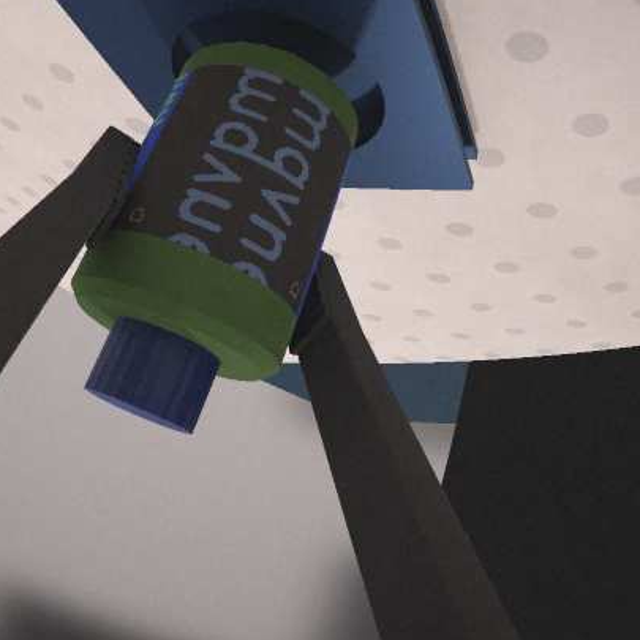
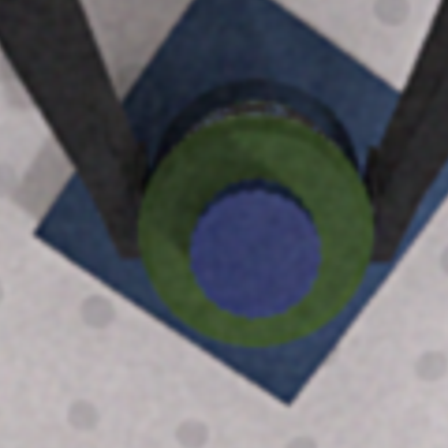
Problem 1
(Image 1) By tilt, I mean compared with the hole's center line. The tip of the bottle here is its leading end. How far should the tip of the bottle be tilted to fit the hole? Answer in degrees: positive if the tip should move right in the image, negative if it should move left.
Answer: -2°
